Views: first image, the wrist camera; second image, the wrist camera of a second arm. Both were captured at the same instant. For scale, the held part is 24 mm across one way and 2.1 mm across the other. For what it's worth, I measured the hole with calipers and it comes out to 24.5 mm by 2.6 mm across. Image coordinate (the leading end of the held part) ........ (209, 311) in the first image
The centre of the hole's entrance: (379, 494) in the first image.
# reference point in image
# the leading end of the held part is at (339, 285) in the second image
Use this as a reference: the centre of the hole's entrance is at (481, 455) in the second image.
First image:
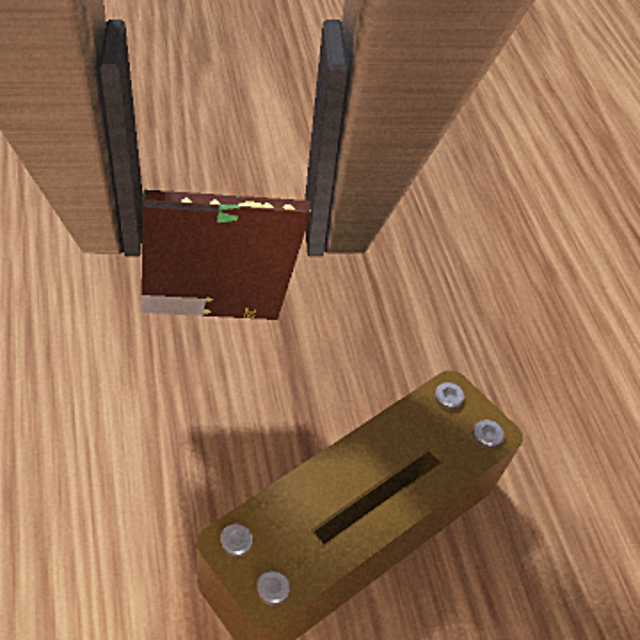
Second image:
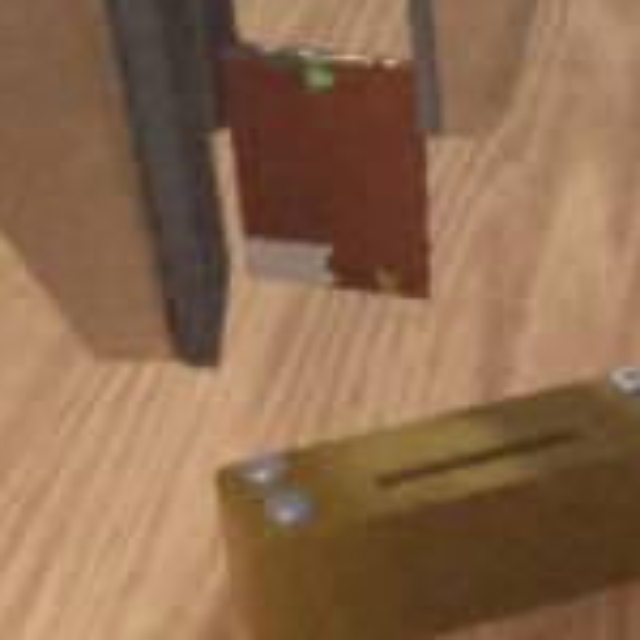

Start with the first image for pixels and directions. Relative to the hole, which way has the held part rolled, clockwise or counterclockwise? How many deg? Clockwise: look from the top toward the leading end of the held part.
35.8° clockwise

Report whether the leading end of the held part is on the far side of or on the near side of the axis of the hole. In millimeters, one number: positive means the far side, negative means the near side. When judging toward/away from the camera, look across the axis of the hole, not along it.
28

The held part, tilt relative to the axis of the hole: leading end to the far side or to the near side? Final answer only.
far side

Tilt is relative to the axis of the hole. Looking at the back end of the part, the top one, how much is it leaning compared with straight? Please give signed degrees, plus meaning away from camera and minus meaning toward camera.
-7.7°

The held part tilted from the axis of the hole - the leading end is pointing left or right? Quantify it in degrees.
5.9° left

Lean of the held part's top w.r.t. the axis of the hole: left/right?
right

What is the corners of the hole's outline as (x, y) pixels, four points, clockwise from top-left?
(313, 530), (429, 449), (440, 460), (324, 543)

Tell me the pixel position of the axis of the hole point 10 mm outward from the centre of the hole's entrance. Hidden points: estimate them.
(390, 464)

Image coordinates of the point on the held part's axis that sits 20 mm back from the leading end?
(220, 247)

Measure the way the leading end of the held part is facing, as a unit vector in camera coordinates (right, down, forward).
[-0.10, 0.44, 0.89]

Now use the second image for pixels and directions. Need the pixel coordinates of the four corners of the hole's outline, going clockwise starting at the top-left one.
(373, 476), (577, 426), (586, 436), (381, 486)

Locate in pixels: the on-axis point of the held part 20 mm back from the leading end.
(327, 145)

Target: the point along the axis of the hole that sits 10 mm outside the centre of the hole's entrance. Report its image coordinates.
(476, 375)

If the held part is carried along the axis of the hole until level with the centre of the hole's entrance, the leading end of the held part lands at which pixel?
(342, 312)

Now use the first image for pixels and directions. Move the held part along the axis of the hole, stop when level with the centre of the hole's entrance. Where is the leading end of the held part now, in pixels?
(209, 324)

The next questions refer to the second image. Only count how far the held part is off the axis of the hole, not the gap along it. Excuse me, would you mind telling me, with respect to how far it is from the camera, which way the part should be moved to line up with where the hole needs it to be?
Nearer the camera

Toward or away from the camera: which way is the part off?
Away from the camera

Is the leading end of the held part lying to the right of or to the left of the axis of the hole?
left
